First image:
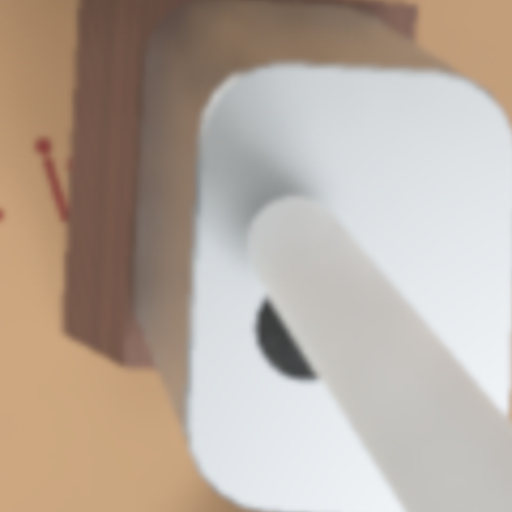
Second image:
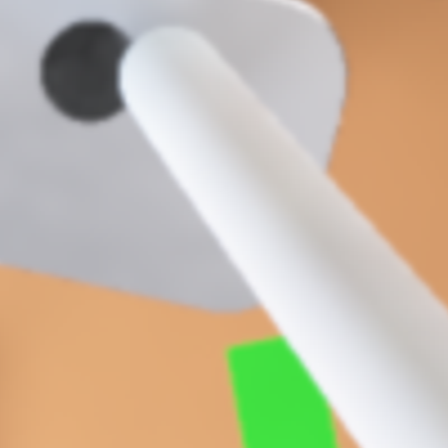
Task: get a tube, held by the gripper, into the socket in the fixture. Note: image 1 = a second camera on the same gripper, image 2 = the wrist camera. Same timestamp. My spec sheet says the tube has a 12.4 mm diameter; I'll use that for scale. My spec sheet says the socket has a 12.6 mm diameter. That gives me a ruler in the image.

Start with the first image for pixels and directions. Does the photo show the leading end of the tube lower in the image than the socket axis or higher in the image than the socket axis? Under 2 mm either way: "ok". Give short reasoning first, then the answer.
Tip at x=297, y=247, socket at x=305, y=329
Gap along the axis ≈ 0.1 mm
Pushed straight in, it lands at x=296, y=247
Its miss has a component of 82.0 px toward the top of the picture
Scale that way ≈ 8.37 px/mm
Offset = 82.0 / 8.37 = 9.8 mm
Final answer: higher
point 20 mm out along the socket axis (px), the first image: x=347, y=392
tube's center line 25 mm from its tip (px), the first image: x=348, y=317
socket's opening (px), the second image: x=90, y=71
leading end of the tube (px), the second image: x=170, y=77
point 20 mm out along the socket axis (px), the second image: x=131, y=132
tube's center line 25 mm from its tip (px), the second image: x=232, y=156
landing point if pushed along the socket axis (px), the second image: x=170, y=76

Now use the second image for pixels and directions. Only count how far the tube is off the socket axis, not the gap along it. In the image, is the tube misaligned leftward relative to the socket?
No

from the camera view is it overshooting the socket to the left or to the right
to the right
